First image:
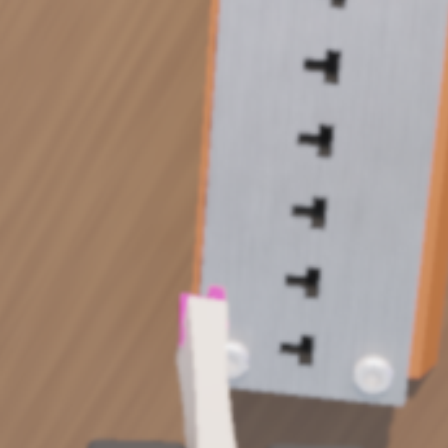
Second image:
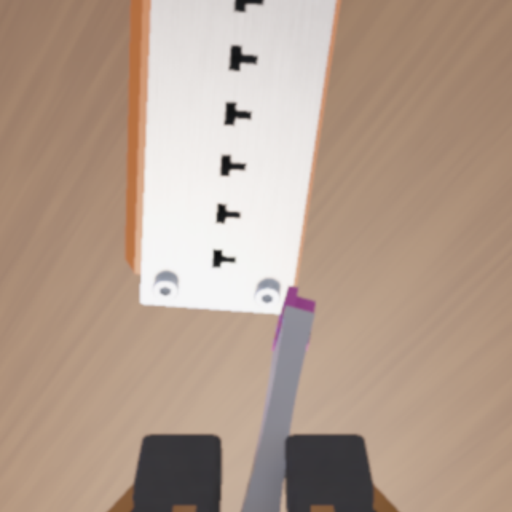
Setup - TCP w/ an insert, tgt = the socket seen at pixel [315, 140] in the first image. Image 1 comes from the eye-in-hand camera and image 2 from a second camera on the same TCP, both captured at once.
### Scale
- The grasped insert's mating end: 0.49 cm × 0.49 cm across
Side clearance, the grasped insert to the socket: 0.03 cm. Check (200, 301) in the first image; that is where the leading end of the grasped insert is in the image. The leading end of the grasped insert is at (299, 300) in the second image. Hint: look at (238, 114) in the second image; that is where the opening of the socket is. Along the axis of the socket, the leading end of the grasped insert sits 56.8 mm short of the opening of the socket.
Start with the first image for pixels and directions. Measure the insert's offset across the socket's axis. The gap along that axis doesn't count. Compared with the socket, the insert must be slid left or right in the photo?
Right
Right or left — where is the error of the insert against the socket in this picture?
Left
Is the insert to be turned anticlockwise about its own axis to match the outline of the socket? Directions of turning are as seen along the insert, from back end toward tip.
yes
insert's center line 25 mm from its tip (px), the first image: (206, 414)
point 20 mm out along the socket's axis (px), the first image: (306, 191)
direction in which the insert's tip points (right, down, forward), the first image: [-0.08, -0.31, 0.95]
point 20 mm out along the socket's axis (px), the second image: (236, 166)
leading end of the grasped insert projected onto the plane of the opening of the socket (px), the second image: (288, 120)
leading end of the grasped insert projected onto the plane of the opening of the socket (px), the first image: (249, 131)
